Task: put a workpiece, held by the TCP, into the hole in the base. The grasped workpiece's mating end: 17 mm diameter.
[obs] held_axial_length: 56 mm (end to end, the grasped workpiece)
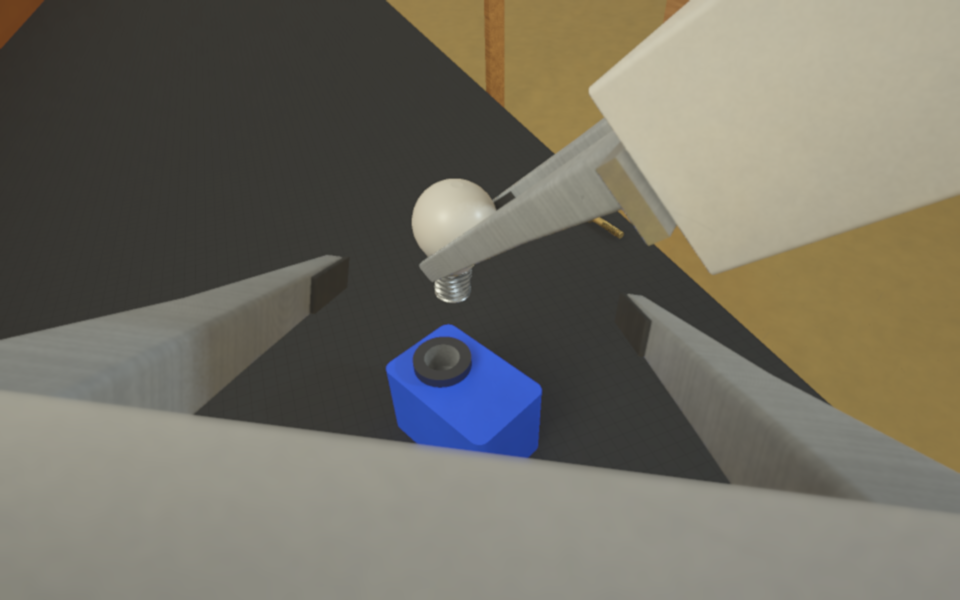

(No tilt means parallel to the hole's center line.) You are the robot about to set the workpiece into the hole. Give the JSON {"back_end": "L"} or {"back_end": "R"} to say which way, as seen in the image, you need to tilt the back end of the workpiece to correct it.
{"back_end": "L"}
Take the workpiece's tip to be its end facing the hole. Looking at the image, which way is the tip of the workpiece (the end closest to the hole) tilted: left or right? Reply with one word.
left
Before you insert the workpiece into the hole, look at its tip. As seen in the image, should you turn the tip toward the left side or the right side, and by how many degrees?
The right side, 5 degrees
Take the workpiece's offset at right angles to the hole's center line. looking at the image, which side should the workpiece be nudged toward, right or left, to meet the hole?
left
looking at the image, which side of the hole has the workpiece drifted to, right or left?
right
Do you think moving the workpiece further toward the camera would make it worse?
Yes
